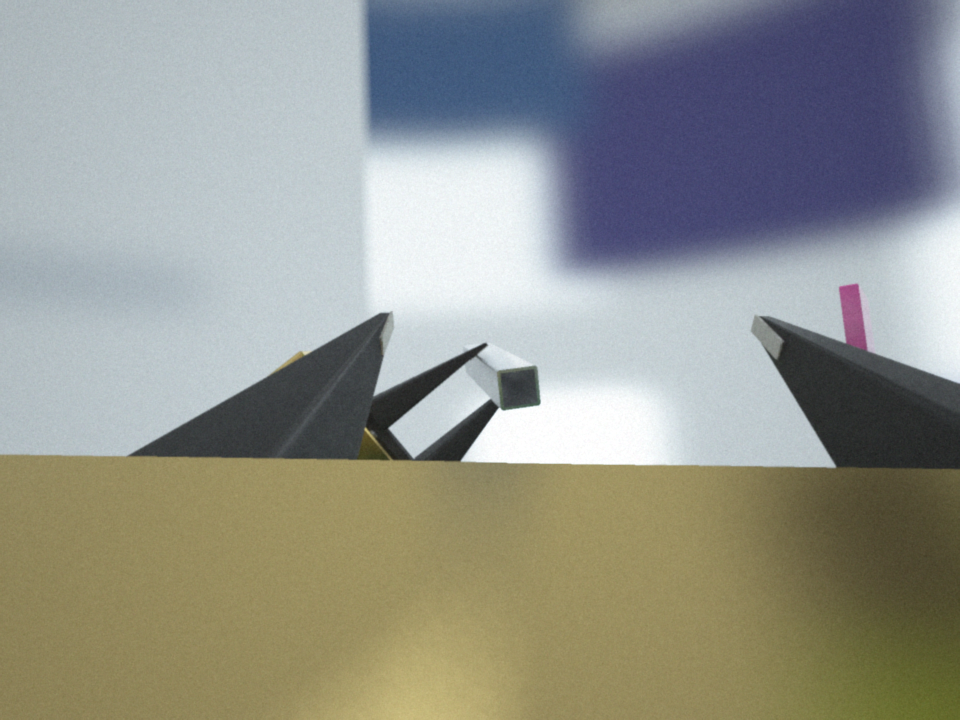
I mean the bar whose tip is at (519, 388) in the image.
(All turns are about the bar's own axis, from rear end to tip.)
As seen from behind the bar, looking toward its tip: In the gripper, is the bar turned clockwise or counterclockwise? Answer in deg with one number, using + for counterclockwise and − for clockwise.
31.6

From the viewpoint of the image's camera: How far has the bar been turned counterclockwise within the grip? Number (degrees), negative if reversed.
-31.6

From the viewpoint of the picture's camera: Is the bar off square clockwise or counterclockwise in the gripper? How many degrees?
Clockwise, 31.6°

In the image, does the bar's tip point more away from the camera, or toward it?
Toward

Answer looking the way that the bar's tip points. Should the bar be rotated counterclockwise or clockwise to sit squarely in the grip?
Clockwise
